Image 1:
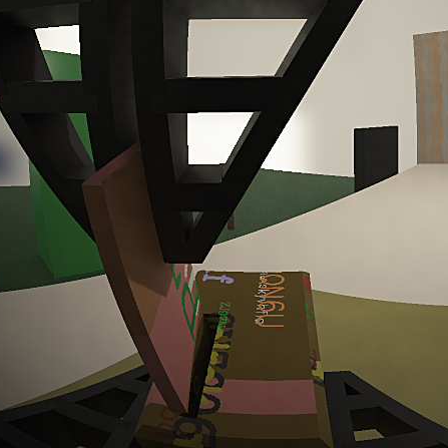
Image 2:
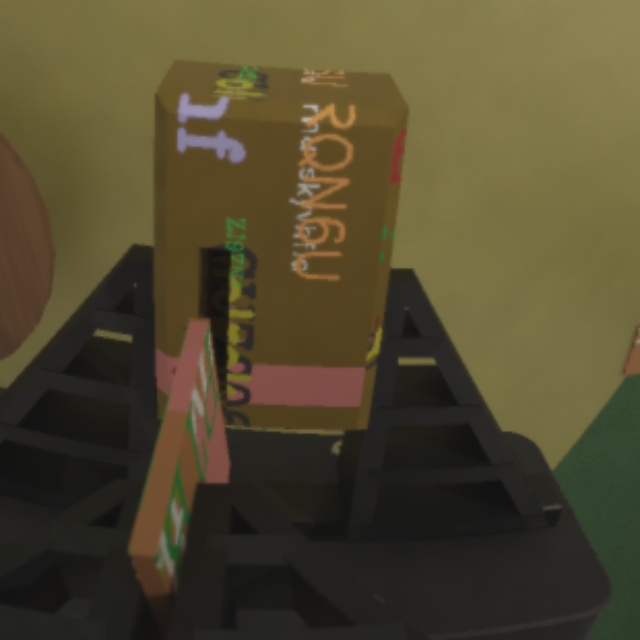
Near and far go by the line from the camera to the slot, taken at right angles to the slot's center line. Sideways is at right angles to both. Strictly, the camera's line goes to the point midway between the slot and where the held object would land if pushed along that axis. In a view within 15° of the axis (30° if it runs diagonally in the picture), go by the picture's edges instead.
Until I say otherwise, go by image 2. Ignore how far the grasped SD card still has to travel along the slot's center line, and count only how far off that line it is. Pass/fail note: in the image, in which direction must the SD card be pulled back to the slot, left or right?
Left
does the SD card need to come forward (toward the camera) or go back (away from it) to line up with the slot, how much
forward, 4.1 mm
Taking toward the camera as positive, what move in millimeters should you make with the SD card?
4.1 mm
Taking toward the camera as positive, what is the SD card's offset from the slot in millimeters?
-4.1 mm
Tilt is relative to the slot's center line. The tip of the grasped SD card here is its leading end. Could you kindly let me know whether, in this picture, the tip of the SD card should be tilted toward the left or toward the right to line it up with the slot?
The tip should be tilted toward the left.
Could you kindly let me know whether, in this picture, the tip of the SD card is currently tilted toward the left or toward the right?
The tip is tilted toward the right.
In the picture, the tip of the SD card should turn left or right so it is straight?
left
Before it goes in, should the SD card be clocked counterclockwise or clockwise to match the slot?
clockwise
